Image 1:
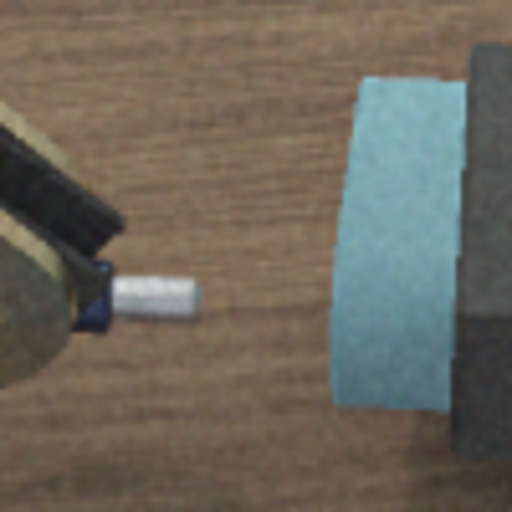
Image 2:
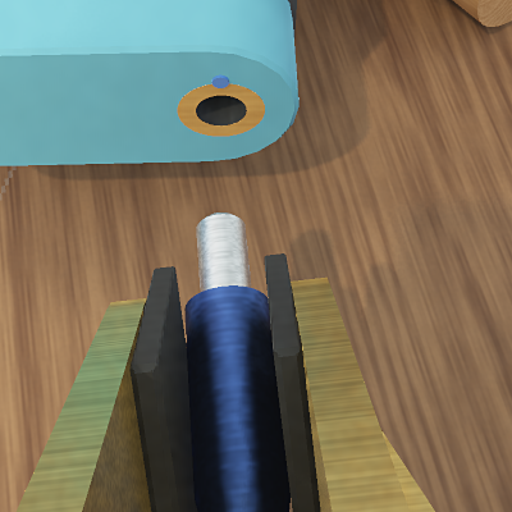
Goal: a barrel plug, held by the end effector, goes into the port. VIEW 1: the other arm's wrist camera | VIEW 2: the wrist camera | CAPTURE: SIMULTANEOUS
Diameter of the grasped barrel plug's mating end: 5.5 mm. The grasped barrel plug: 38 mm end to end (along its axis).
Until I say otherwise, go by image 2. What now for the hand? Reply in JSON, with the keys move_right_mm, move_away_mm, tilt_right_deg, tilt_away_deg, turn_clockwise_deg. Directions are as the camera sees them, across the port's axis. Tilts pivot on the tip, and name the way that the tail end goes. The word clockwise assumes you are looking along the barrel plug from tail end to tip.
{"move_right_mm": 0.3, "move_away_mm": 1.3, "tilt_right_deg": -3, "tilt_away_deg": 4, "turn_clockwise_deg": 0}
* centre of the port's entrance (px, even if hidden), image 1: (338, 319)
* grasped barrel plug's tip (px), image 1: (200, 303)
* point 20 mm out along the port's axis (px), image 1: (173, 311)
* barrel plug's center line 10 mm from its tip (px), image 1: (117, 298)
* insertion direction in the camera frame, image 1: [1.00, 0.05, -0.01]
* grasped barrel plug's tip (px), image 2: (220, 222)
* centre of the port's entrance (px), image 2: (221, 110)
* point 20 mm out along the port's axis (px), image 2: (223, 254)
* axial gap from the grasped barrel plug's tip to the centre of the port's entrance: 16.6 mm
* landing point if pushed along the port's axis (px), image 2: (218, 104)
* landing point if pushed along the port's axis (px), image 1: (338, 310)
